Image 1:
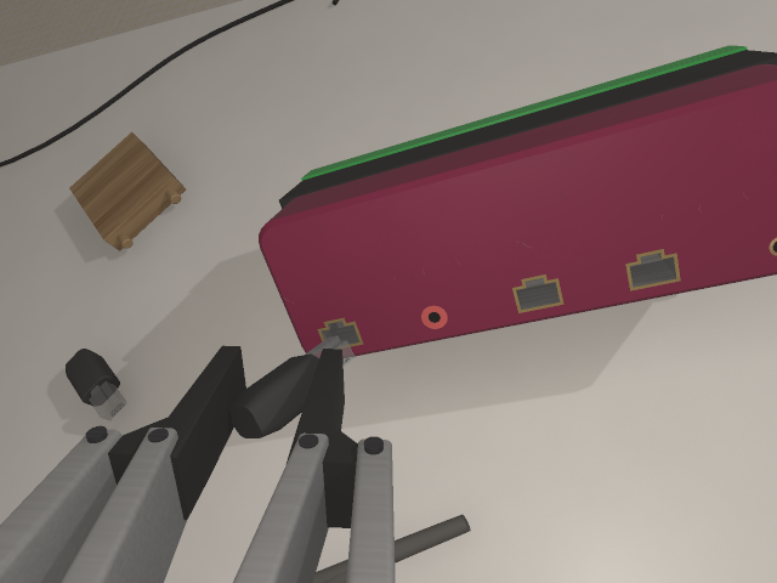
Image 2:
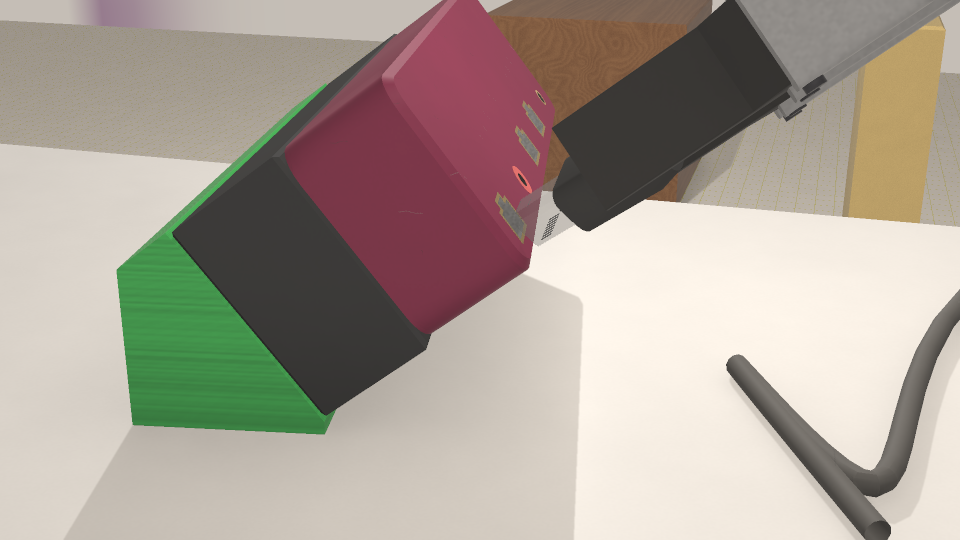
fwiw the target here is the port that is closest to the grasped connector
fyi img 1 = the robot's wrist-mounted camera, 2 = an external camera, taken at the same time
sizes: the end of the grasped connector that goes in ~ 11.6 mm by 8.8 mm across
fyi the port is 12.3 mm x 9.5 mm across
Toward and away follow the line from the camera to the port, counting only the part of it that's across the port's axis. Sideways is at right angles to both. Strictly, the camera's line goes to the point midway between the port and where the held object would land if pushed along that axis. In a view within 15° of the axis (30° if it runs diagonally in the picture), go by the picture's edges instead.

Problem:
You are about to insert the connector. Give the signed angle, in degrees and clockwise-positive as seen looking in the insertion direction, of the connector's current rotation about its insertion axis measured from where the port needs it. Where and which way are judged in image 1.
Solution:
-11°
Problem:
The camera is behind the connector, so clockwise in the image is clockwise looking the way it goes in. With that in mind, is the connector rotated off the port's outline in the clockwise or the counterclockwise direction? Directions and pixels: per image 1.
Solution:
It's rotated off in the counterclockwise direction.
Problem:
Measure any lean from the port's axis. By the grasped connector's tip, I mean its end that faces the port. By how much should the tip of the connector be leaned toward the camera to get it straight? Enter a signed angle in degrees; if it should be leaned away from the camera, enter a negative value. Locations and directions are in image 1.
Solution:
-16°
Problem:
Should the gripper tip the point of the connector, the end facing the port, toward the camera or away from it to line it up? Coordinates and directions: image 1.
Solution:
Away from it
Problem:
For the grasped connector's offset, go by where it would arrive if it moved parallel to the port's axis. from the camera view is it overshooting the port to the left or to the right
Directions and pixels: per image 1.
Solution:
to the right
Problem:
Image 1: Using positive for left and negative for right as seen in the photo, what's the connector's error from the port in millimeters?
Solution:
-2.0 mm
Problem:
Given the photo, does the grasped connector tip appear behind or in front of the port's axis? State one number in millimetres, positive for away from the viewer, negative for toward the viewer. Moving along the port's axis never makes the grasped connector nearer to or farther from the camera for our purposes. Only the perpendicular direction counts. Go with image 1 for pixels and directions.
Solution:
2.5
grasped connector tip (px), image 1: (340, 350)
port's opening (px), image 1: (340, 336)
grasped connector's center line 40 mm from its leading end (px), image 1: (252, 416)
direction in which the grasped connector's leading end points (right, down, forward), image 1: [0.59, -0.41, 0.70]
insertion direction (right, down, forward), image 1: [0.16, -0.41, 0.90]
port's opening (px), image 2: (513, 219)
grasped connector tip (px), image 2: (534, 221)
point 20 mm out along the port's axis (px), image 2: (583, 171)
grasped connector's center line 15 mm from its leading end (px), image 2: (577, 194)
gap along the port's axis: 3.7 mm
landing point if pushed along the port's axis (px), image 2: (521, 230)
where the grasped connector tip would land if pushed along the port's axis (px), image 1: (343, 344)
